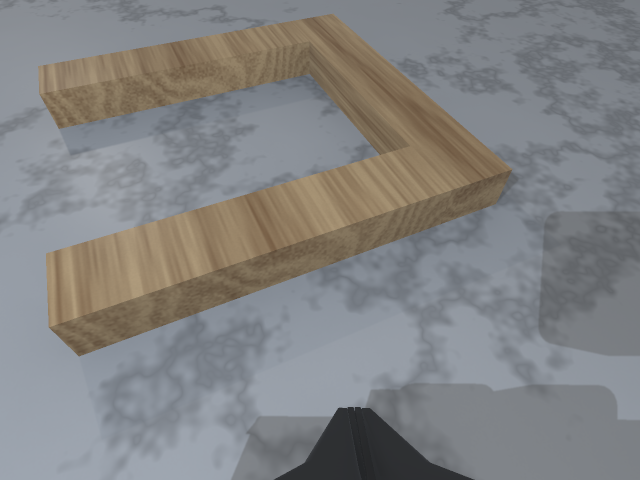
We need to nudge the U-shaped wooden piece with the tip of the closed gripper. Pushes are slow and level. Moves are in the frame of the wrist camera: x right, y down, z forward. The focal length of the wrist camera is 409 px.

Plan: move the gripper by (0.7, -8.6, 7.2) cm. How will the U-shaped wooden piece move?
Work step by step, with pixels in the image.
The push goes from (353, 425) to (355, 155).
In the image, it goes mostly up.
The center of mass is at (280, 121). Projected to the push's height, it's at (279, 113).
The push's line passes right of the center of mass.
Pushing up, right of the center of mass, turns it counterclockwise.
Answer: It slides, and turns counterclockwise by about 10° (seen from above).

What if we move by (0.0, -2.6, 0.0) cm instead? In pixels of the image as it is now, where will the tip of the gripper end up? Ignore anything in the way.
(353, 327)

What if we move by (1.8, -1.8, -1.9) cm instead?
(443, 379)

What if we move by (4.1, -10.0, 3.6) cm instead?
(462, 94)
